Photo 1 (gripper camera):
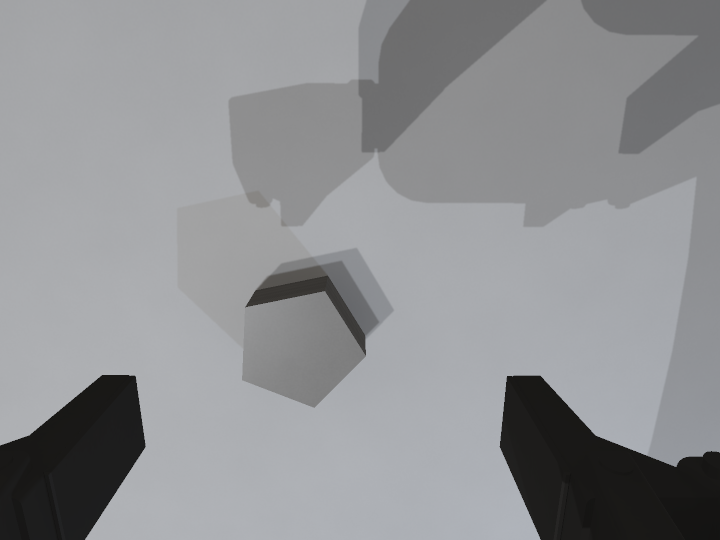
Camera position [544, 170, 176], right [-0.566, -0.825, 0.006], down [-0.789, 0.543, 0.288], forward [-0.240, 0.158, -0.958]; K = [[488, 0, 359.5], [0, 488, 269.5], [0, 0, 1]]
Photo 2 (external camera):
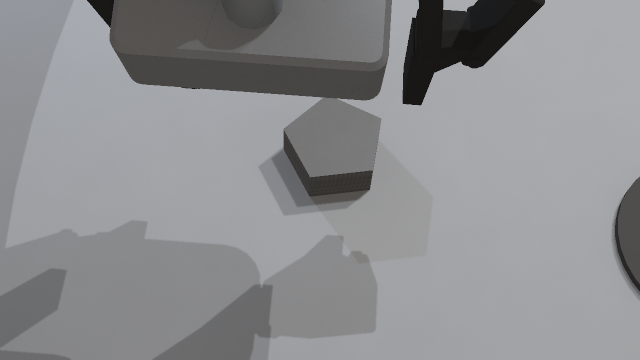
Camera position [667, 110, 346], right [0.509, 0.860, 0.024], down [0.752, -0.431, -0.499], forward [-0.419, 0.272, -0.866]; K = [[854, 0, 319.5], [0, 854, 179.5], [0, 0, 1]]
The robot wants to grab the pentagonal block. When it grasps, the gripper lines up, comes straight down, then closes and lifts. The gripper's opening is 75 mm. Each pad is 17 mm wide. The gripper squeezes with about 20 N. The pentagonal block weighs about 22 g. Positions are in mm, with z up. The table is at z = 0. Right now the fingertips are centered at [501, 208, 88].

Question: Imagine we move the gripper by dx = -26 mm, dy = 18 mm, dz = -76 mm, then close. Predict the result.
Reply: It's held firmly, and lifts cleanly.

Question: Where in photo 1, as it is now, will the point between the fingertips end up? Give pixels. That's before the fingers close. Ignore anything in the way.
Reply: [336, 371]
